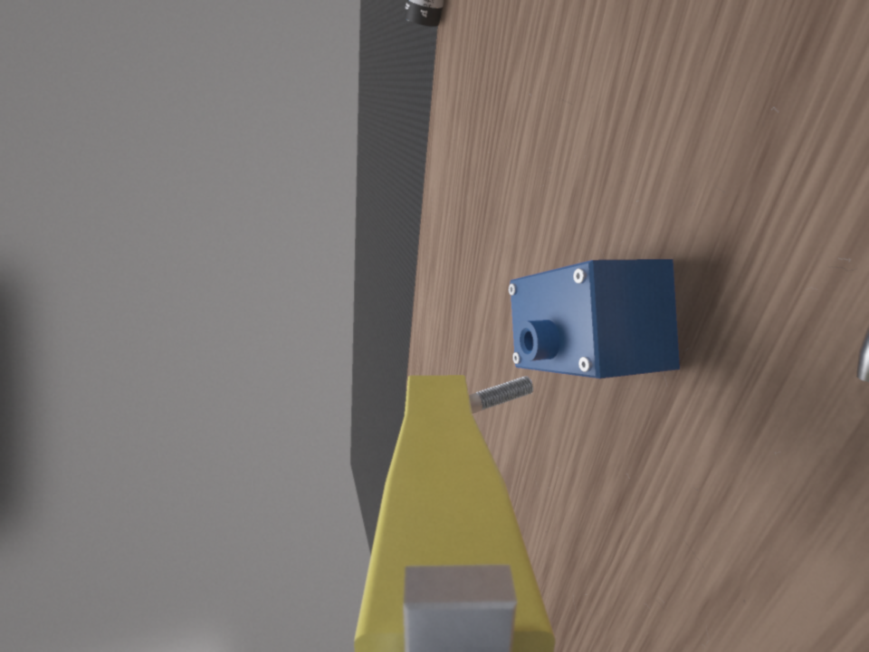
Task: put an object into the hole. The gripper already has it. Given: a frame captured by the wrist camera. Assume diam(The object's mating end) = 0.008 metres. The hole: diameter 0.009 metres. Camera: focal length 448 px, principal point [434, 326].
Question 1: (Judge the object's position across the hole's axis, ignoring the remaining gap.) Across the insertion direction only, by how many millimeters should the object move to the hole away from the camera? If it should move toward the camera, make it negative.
+4 mm

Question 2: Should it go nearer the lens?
No

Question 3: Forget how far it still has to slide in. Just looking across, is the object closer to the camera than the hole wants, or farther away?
closer

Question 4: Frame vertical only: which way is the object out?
Toward the bottom

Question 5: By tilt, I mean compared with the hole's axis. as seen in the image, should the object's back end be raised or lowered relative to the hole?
it should be raised.

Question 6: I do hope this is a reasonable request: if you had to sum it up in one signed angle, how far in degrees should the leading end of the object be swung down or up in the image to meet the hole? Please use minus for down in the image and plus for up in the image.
-11°

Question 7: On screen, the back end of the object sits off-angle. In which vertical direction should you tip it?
Up
